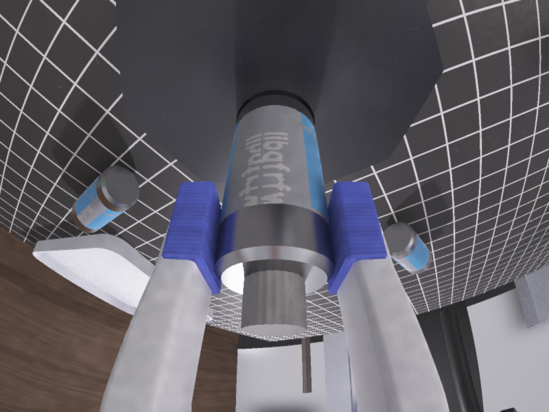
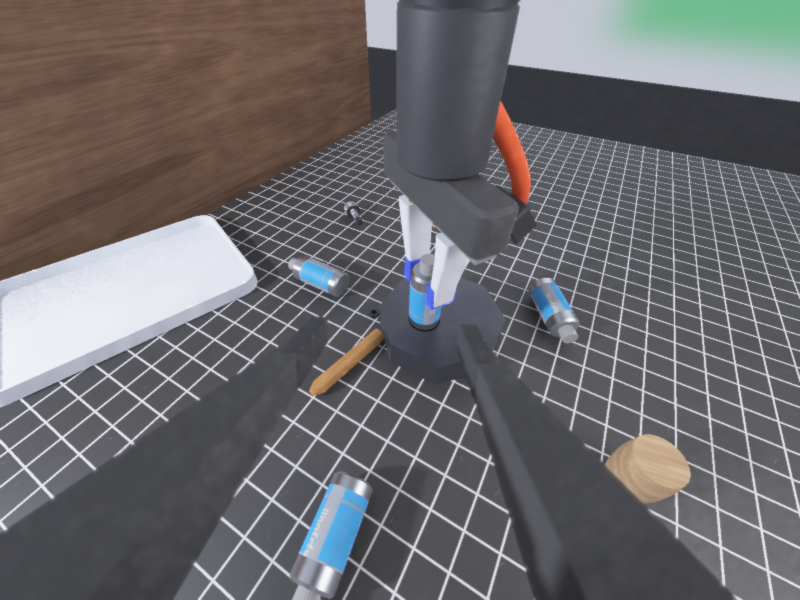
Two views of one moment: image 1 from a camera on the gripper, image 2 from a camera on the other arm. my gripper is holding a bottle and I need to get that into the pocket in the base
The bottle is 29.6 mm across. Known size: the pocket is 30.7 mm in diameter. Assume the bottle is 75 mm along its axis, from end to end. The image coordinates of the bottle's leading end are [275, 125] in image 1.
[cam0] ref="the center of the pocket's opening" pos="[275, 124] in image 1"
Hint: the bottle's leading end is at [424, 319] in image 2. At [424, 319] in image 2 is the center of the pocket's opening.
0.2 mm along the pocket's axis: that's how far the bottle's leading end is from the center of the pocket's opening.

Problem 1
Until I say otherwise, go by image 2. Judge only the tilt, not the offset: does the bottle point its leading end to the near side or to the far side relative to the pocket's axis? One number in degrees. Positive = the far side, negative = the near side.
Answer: 0
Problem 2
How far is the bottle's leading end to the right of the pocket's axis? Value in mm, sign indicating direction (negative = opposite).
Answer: 0
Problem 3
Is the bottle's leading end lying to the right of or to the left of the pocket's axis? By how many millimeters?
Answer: 0 mm
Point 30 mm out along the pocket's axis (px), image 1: [275, 180]
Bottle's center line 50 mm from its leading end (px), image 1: [274, 237]
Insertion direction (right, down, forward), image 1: [0.00, -0.79, 0.61]
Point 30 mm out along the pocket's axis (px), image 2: [426, 297]
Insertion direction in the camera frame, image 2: [-0.01, 0.69, 0.73]
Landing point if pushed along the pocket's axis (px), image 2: [424, 319]
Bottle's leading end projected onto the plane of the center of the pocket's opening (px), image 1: [275, 124]
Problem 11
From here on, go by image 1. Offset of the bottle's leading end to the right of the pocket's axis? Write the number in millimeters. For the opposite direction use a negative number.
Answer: 0
